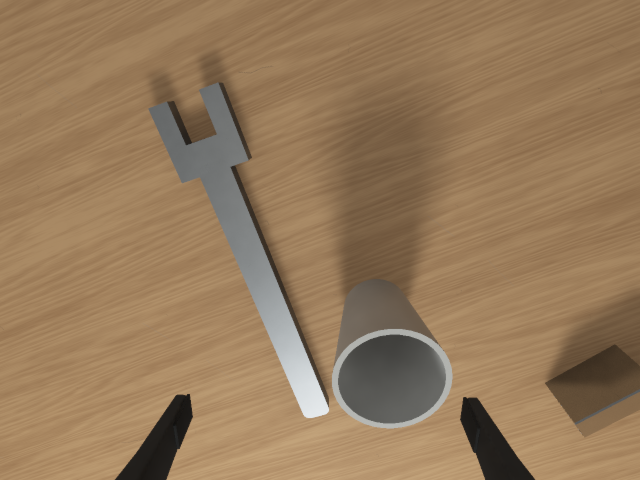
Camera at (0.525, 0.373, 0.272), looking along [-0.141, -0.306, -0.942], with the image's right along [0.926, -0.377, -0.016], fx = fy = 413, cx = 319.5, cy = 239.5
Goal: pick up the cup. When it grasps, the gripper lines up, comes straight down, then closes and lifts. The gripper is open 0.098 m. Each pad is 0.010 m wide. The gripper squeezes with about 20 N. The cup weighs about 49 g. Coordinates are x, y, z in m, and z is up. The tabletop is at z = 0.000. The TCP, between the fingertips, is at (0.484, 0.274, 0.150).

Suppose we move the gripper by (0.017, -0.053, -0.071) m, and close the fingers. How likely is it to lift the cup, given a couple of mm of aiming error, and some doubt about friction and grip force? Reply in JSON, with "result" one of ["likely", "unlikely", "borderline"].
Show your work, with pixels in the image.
Open fingertips: (301, 376) and (477, 378)
Their height above the table: 0.079 m
Way in: clear.
The fingers overlap it by 0.003 m from their tips.
Width at the pads: 0.065 m
Once gripped, the pads press on it head-on.
Weight: about 49 g
Center of mass: (382, 337), 0.000 m horizontally from the middle of where it's gripped
The pads can hold that.
Answer: {"result": "likely"}
